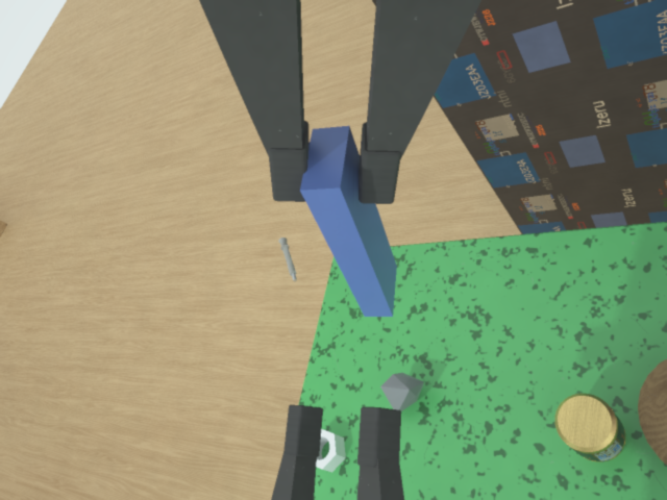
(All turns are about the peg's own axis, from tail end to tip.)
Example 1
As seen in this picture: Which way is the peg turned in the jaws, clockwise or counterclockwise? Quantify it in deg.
clockwise, 6°
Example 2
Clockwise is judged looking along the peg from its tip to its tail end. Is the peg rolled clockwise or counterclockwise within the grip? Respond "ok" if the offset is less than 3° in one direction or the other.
counterclockwise
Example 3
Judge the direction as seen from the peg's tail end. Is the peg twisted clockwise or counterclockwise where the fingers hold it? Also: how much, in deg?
clockwise, 6°
